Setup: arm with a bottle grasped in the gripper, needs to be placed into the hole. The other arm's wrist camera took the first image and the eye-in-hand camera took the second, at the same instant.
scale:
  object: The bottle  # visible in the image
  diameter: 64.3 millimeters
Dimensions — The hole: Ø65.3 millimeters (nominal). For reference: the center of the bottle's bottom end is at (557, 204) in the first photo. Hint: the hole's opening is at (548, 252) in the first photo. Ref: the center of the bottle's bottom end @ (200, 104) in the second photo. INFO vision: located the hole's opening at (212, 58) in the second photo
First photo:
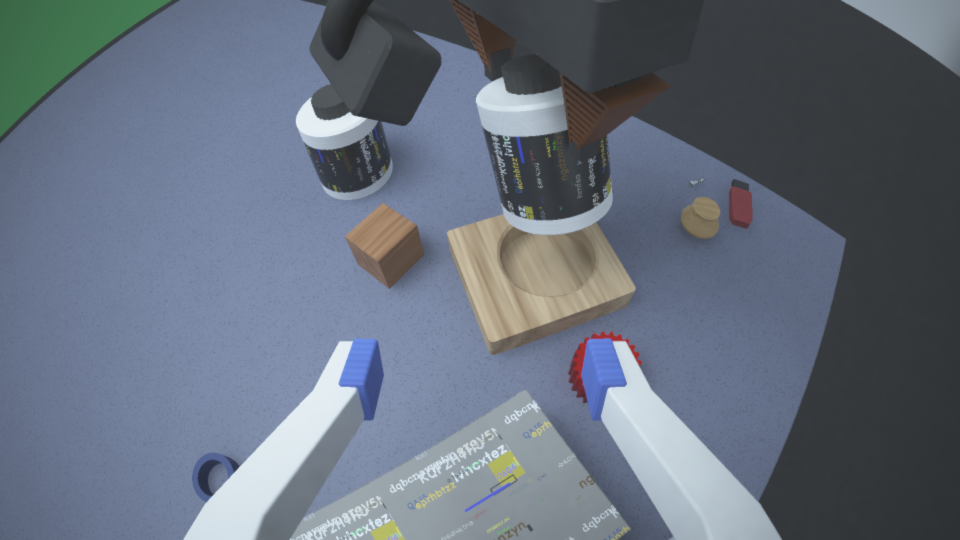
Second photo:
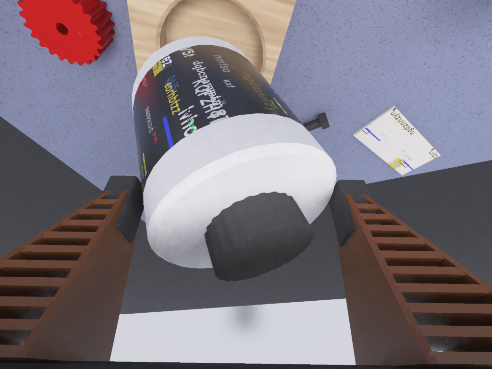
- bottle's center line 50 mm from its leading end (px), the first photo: (544, 125)
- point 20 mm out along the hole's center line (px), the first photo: (550, 234)
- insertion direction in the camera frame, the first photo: [0.04, 0.54, 0.84]
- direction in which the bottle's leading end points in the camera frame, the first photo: [0.22, 0.75, 0.62]
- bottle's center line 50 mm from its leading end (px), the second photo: (230, 173)
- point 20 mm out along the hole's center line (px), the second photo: (208, 73)
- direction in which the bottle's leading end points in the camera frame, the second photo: [-0.34, -0.73, 0.59]
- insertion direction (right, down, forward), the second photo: [0.01, -0.78, 0.62]
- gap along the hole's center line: 49.2 mm
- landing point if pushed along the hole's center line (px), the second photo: (210, 60)
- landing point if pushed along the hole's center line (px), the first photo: (551, 252)

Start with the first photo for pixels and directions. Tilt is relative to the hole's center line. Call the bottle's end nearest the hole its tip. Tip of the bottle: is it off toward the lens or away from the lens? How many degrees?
Toward the lens, 15.3°

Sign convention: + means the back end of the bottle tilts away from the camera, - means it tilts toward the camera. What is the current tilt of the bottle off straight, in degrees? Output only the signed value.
+15.3

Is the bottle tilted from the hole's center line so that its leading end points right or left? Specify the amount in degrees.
right, 14.0°

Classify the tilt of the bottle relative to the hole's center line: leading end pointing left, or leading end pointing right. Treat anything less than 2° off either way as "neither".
right
